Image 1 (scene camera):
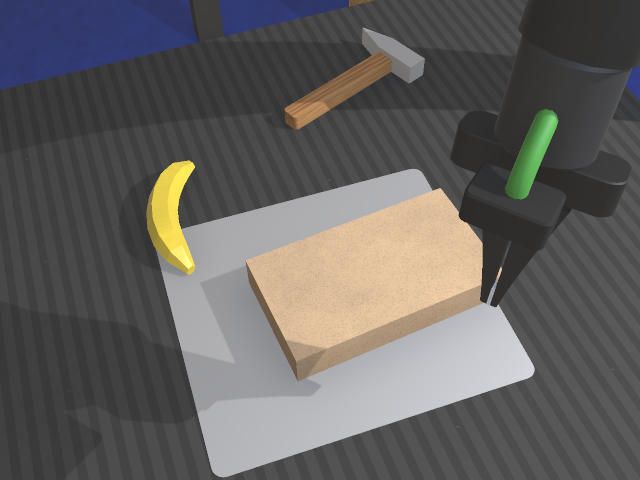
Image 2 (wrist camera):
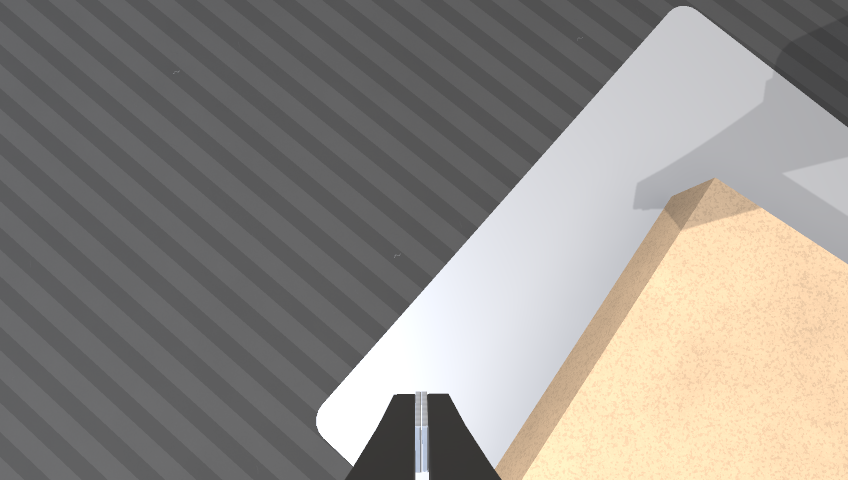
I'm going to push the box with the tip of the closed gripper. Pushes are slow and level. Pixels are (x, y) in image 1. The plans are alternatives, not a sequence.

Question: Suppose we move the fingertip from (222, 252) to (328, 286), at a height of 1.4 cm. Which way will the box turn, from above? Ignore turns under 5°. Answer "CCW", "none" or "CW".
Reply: CCW

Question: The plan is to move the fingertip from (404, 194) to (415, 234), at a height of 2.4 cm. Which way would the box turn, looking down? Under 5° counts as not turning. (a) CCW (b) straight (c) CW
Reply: c

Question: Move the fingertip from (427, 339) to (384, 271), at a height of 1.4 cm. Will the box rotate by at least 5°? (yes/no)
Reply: yes
